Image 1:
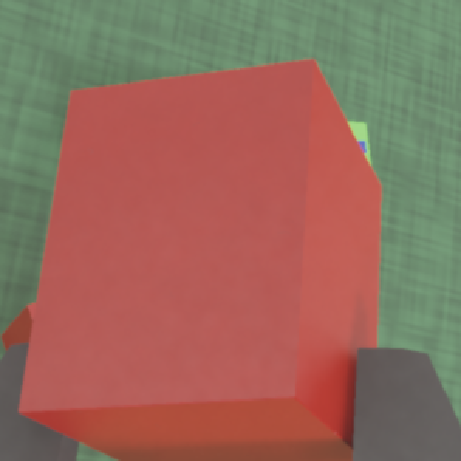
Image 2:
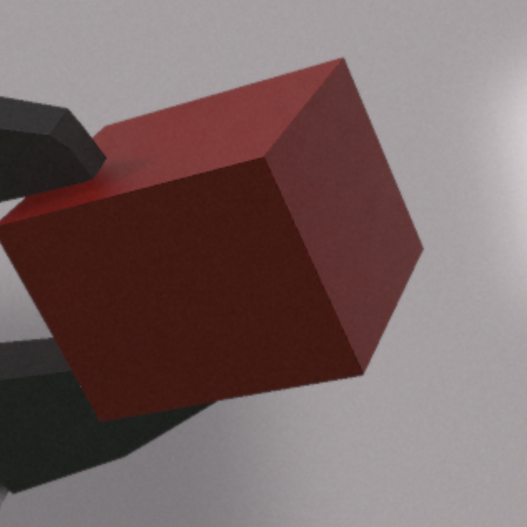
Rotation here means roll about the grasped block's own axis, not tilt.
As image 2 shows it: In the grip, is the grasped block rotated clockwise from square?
yes
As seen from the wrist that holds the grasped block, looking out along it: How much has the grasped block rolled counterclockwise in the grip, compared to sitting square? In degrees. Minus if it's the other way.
13.7
